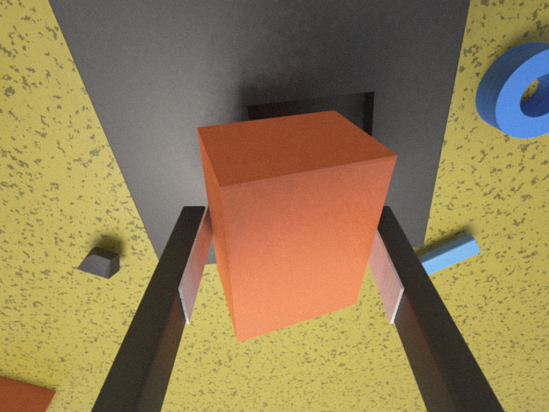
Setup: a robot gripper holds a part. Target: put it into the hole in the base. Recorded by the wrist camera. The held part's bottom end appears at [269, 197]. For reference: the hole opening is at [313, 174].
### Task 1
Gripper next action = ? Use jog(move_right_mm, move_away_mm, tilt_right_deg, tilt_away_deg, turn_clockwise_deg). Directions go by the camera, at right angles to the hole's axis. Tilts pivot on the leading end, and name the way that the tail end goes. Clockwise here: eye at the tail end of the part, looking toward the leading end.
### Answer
jog(17.0, 2.0, -19, -7, -6)
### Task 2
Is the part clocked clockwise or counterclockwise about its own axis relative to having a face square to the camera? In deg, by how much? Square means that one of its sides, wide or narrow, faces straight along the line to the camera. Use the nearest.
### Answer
Clockwise, 24 deg
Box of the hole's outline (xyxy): [246, 91, 374, 237]
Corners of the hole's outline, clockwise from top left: [246, 105], [374, 91], [366, 229], [267, 237]
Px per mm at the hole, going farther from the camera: 2.3
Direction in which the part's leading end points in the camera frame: [-0.34, -0.57, 0.75]
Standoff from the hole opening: 16.9 mm
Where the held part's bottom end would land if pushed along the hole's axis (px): [270, 174]
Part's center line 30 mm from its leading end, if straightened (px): [267, 256]
